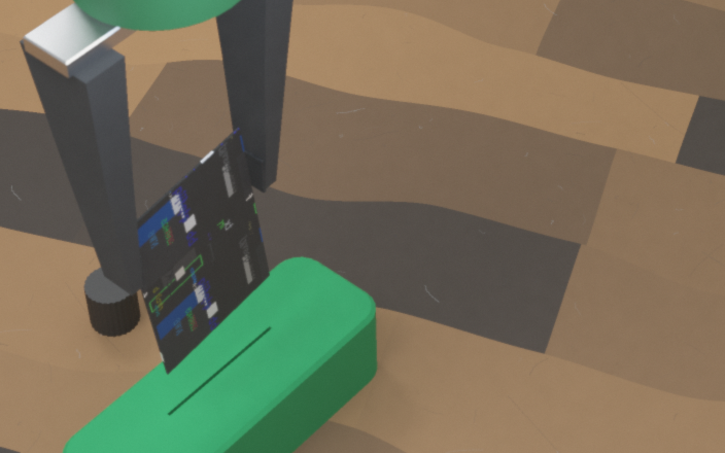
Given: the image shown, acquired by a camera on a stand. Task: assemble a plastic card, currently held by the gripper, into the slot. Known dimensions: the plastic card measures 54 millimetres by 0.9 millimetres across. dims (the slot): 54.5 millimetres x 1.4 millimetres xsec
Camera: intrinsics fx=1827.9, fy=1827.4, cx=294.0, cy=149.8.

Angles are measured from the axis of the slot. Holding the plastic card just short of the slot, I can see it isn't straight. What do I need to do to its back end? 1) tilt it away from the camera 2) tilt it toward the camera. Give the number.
1

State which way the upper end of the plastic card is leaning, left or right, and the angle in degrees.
Left, 4 degrees

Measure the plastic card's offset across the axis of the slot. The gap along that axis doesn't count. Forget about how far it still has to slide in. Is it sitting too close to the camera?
No

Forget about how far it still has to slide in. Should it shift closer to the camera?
Yes

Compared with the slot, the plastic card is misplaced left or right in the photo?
Right
